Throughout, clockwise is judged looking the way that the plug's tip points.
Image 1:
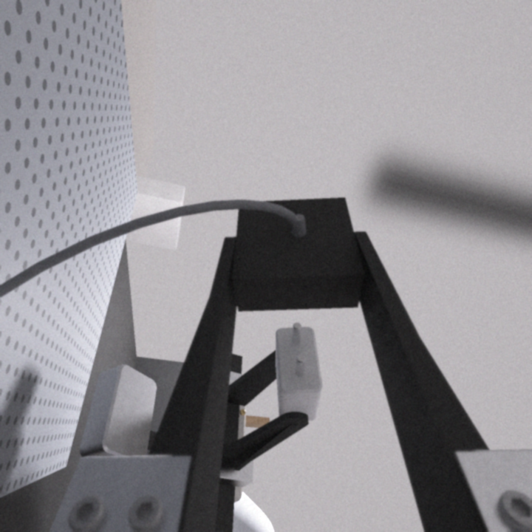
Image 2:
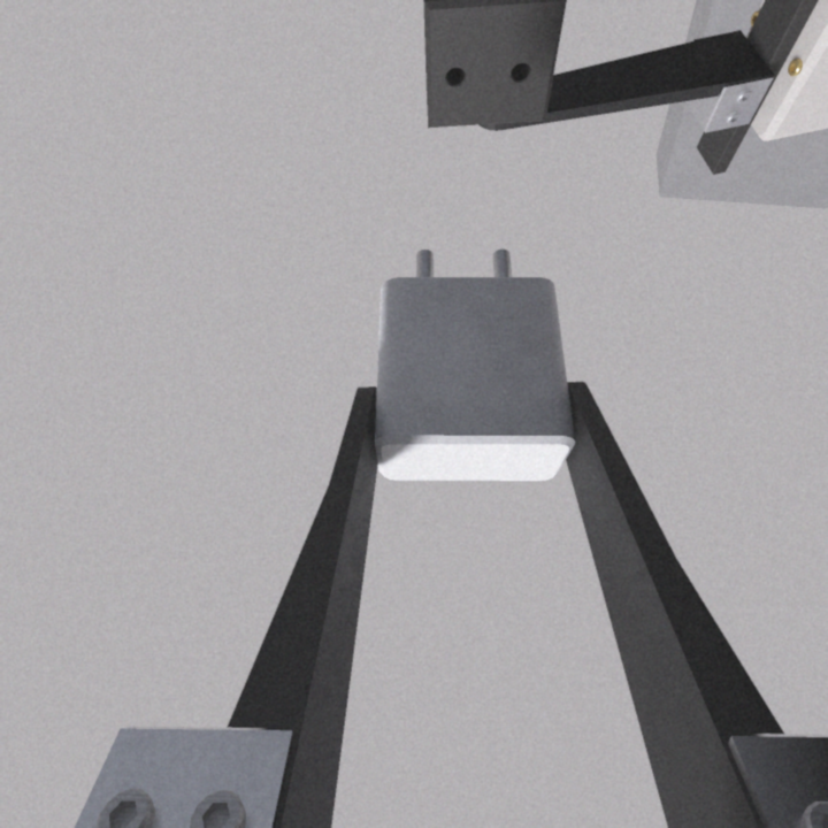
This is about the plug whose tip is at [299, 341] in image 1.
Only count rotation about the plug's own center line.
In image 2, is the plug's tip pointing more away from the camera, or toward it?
Away
